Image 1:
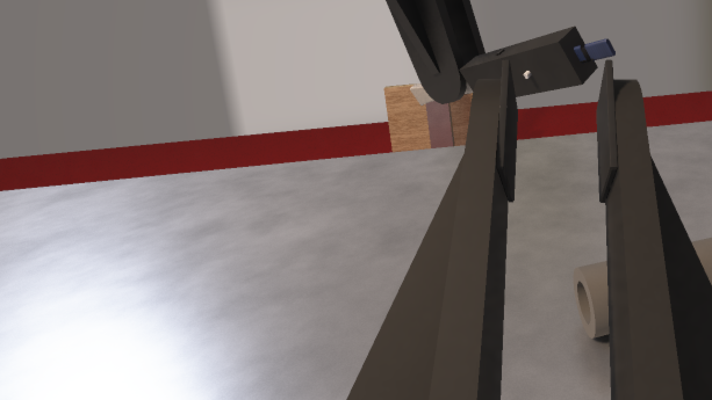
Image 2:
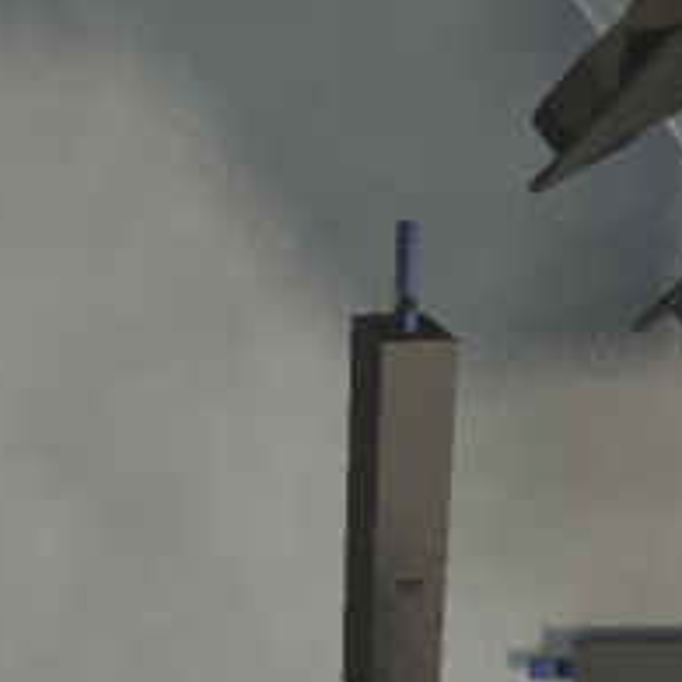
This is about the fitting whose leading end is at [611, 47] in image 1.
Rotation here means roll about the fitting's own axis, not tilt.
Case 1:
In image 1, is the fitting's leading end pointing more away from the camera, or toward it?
toward
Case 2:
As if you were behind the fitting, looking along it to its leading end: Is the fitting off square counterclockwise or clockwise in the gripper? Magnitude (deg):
clockwise, 15.3°
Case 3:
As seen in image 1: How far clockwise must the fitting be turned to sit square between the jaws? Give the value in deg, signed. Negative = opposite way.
+15.3
